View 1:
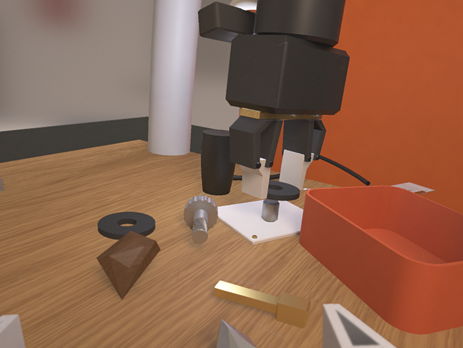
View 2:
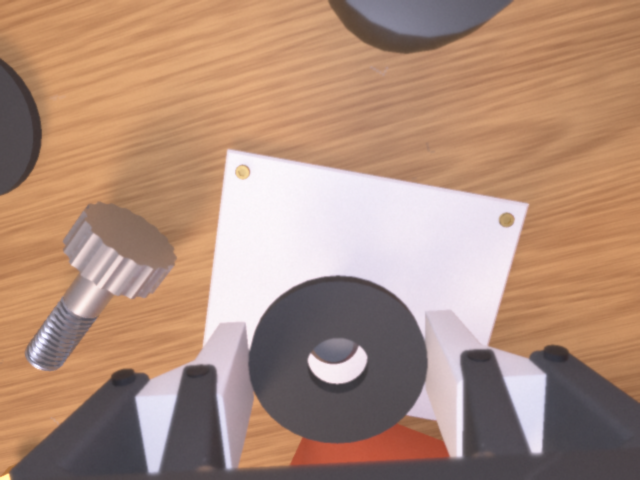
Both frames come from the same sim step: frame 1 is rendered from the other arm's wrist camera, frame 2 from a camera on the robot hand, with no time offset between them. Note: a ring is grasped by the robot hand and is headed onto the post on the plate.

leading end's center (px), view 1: (273, 192)
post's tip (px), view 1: (271, 200)
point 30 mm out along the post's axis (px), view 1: (275, 168)
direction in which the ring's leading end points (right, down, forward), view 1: [-0.11, 0.96, 0.25]
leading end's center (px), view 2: (337, 356)
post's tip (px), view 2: (332, 343)
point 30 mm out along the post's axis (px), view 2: (329, 404)
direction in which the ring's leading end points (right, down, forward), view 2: [0.00, -0.27, 0.96]
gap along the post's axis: 7.5 mm
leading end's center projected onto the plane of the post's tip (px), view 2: (337, 344)
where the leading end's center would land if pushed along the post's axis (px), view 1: (272, 200)
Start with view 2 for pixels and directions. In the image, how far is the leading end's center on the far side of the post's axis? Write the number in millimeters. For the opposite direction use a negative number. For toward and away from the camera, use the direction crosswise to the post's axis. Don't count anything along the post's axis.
0.1
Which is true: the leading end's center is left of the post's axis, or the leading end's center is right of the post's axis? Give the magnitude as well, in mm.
1.4 mm right
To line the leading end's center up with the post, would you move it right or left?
left
